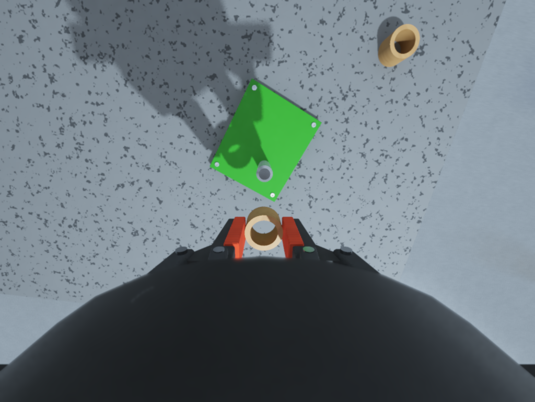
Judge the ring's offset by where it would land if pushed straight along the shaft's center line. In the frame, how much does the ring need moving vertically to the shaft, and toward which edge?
31 mm, toward the top edge
